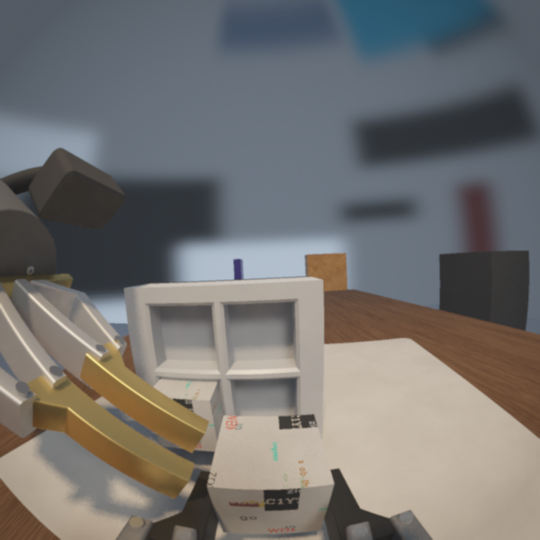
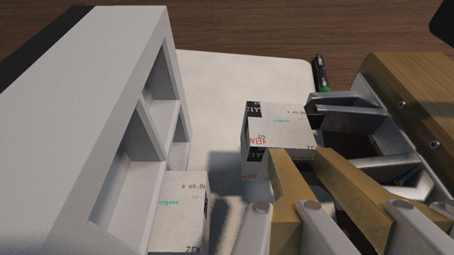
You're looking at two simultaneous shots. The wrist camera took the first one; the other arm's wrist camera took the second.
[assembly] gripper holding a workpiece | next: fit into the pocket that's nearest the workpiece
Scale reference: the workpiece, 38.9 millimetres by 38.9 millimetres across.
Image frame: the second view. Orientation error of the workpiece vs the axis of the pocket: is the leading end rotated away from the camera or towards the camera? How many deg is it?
Towards, 3°
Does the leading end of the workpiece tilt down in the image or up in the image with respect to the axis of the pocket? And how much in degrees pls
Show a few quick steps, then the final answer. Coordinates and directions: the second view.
Leading end at (244, 140)
30 mm back along its center line: (286, 142)
If it were straight, that would be at (287, 140)
The difference has a component of 1.9 px down in the image
At about 1.44 px/mm, that's 1.9 / 1.44 = 1.3 mm
Its rear end leans asin(1.3 / 30) = 2° that way, so its leading end points up in the image
Answer: Up, 2°
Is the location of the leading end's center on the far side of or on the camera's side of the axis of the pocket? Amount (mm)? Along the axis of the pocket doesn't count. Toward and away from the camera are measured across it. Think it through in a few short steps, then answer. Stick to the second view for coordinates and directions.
The second view: leading end at (244, 140), pocket at (181, 148)
The first view: leading end at (269, 446), pocket at (265, 408)
Let g be the gap along the axis, d the offset away from the second view's camera, and s the offset downward in the second view
s ≈ -5.6 mm
In the second view it looks 42.2 mm out along the axis: 0.98 g + 0.22 d = 42.2
In the first view it looks 2.1 mm across the axis (right is positive): 0.63 d - 0.78 s = 2.1
Solving: g = 43.9 mm, d = -3.6 mm
Answer: Camera's side, 3.6 mm
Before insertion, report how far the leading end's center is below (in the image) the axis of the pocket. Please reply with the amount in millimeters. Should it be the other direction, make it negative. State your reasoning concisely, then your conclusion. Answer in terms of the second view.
Leading end at (244, 140), pocket at (181, 148)
Gap along the axis ≈ 44.2 mm
Pushed straight in, it lands at (180, 140)
Its miss has a component of 8.1 px up in the image
Scale that way ≈ 1.43 px/mm
Offset = 8.1 / 1.43 = 5.7 mm
Answer: -5.7
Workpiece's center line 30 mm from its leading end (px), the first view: (270, 496)
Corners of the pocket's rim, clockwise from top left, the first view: (229, 381), (297, 378), (297, 430), (236, 432)
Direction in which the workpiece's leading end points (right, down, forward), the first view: [-0.02, -0.09, 1.00]
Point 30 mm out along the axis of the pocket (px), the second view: (223, 148)
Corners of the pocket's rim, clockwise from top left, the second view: (181, 107), (189, 142), (182, 188), (170, 157)
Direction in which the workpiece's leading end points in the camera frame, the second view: [-1.00, -0.05, -0.04]
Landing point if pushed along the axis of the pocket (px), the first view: (268, 400)
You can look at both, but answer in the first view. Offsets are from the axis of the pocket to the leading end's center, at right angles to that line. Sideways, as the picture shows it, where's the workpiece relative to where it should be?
Too far right
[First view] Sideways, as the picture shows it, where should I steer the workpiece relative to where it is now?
Further left
